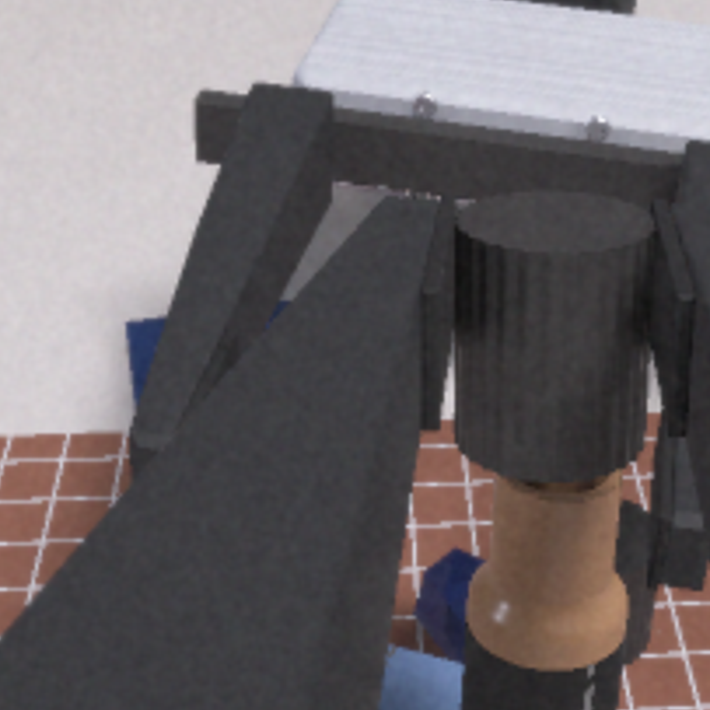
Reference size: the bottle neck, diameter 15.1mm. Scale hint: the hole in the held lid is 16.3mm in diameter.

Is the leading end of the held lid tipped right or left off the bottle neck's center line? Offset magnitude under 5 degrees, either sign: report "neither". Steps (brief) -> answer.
Leading end at (549, 436)
20 mm back along its center line: (554, 258)
If it were straight, that would be at (563, 262)
The difference has a component of 9.5 px left
At about 9.92 px/mm, that's 9.5 / 9.92 = 1.0 mm
Its rear end leans asin(1.0 / 20) = 3° that way, so its leading end points right
So: neither

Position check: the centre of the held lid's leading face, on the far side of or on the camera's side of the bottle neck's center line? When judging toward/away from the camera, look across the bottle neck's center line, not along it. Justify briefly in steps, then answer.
Leading end at (549, 436), bottle neck at (559, 465)
Gap along the axis ≈ 11.5 mm
Pushed straight on, it lands at (541, 529)
Its miss has a component of 65.3 px towards the camera
Scale that way ≈ 4.76 px/mm
Offset = 65.3 / 4.76 = 13.7 mm
So: Camera's side
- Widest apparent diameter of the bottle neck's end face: 128 px
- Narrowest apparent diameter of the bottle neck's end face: 66 px
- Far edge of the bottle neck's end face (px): (561, 433)
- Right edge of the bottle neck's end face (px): (623, 470)
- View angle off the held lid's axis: 63 degrees
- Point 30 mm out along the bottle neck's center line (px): (579, 228)
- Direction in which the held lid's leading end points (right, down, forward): [-0.02, 0.95, 0.31]
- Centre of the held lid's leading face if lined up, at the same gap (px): (566, 378)
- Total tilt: 4 degrees
